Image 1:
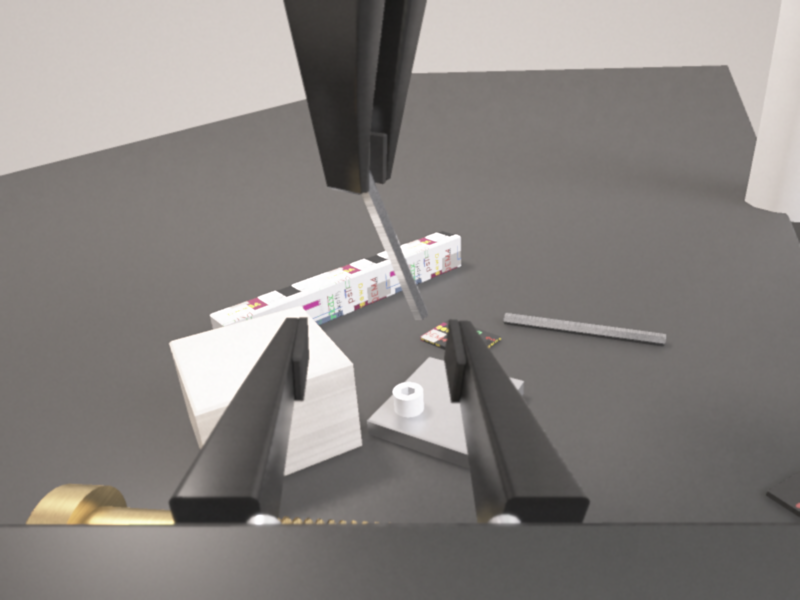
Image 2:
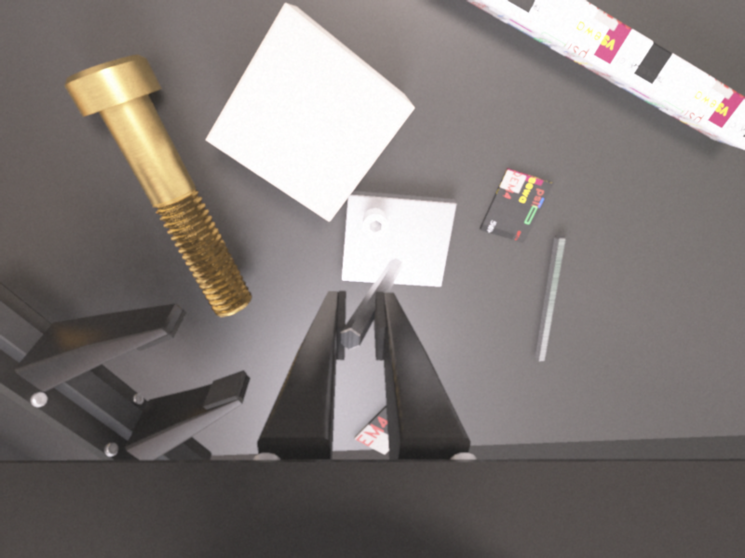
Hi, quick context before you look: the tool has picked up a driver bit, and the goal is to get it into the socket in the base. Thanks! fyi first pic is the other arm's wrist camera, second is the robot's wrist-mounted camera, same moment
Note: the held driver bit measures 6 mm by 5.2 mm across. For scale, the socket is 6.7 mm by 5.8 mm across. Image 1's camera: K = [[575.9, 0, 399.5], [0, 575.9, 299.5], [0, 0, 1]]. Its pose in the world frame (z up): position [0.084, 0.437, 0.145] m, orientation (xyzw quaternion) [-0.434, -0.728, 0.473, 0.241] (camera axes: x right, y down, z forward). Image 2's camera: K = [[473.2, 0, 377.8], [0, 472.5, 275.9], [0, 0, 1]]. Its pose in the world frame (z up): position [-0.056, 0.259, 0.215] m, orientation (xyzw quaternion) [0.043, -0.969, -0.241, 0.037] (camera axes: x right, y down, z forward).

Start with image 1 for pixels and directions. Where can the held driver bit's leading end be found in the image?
[421, 316]
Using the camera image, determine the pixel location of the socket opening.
[407, 391]
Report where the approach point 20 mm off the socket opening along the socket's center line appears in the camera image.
[404, 346]
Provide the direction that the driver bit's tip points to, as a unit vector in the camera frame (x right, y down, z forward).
[0.34, 0.78, 0.52]
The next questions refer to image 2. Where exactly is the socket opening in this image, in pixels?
[375, 226]
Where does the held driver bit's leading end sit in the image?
[395, 264]
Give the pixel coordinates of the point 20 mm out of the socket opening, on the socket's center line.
[377, 244]
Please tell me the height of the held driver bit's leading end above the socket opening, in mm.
30.0 mm
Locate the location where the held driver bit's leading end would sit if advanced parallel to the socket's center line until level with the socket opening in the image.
[390, 235]
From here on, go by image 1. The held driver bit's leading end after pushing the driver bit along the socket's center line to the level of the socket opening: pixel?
[425, 383]
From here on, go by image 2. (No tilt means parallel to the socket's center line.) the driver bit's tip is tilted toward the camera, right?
no
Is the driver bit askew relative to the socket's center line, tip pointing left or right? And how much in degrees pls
right, 12°
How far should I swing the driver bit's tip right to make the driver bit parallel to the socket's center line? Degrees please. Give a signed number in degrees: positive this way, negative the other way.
-12
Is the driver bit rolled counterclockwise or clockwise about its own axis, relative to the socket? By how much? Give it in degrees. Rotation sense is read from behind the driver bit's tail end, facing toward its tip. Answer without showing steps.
counterclockwise, 3°
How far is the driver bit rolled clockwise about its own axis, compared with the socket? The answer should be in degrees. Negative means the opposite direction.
-3
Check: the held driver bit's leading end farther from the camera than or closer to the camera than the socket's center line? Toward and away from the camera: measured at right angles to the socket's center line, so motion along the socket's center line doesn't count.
farther
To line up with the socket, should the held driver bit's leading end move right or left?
left
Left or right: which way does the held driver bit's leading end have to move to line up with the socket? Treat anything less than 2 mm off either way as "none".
left
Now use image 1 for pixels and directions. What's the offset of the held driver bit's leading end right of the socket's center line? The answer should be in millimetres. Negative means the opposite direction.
6.8
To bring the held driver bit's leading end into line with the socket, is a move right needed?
no
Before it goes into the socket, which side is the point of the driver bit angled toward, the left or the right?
It's angled toward the right.
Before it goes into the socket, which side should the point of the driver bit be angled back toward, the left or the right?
It should be angled back toward the left.
